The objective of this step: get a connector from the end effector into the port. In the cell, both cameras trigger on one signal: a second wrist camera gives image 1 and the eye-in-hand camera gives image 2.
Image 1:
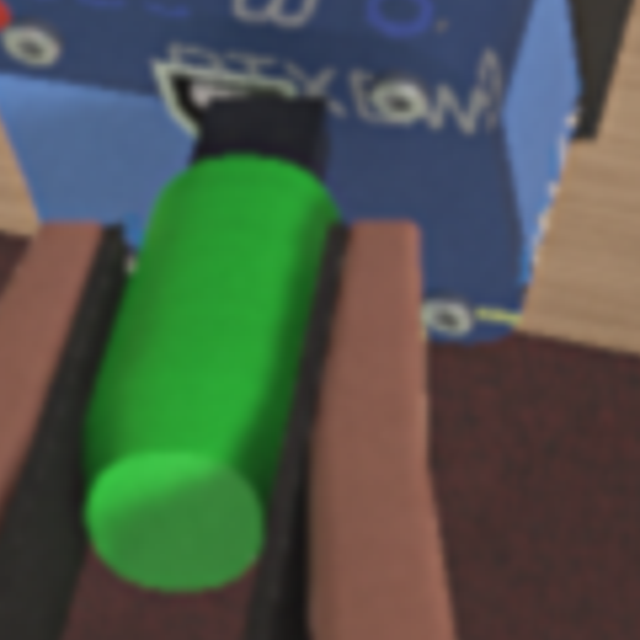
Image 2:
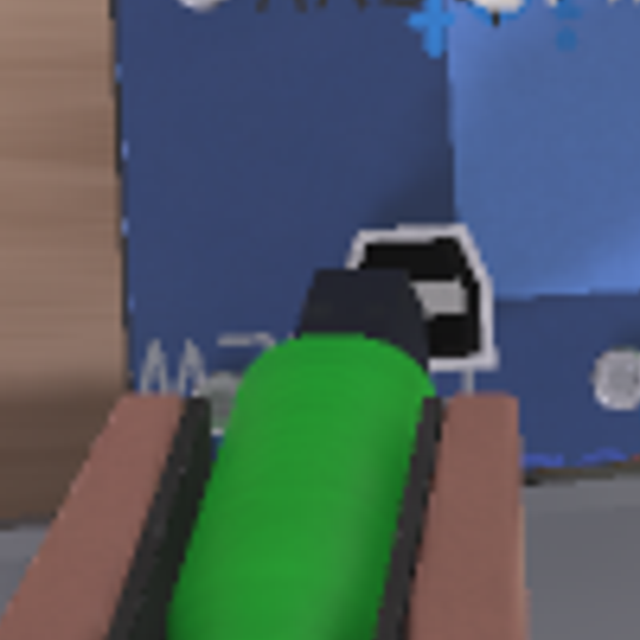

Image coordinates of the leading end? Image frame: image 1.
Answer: x=271, y=141

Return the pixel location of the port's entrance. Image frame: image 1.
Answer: x=234, y=111

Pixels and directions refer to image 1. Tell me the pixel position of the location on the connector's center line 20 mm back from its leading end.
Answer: x=231, y=300

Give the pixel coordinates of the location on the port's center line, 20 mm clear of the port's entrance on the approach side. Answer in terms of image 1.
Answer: x=142, y=364

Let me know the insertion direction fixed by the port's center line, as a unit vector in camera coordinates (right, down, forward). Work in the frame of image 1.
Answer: [0.24, -0.75, 0.62]

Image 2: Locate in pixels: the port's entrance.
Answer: x=415, y=299

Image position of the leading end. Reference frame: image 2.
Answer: x=364, y=317

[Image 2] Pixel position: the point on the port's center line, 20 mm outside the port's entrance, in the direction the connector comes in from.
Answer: x=446, y=307

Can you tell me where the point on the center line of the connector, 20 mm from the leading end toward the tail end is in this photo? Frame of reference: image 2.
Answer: x=321, y=485

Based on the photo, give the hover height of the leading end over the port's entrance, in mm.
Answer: 2.5

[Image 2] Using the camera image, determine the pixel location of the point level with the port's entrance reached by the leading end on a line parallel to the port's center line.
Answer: x=361, y=316

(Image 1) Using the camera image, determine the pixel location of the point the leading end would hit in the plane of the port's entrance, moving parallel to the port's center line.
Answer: x=281, y=111

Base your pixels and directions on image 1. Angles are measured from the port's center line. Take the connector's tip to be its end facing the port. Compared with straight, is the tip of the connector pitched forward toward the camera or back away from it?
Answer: The tip is pitched back away from the camera.

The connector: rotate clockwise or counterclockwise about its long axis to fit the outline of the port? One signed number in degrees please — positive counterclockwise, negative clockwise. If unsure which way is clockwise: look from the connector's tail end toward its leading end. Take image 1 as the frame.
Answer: 0

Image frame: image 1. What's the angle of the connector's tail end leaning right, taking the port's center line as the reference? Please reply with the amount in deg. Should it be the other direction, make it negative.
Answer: 2

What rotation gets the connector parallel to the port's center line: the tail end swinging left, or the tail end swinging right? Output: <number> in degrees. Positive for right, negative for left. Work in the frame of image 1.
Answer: -2

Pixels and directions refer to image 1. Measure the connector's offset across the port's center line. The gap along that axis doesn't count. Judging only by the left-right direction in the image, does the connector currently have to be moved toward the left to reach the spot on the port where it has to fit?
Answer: Yes

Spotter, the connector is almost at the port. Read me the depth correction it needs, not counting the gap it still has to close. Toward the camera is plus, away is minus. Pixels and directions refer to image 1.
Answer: -2.0 mm
